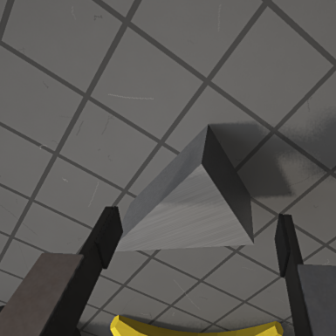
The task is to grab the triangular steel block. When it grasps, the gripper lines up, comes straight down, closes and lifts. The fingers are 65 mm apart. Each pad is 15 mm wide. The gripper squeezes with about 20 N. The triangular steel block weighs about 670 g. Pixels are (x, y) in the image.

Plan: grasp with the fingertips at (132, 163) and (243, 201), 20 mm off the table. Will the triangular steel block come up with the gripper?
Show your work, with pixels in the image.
Way in: a finger hits the triangular steel block at (244, 229).
Answer: No
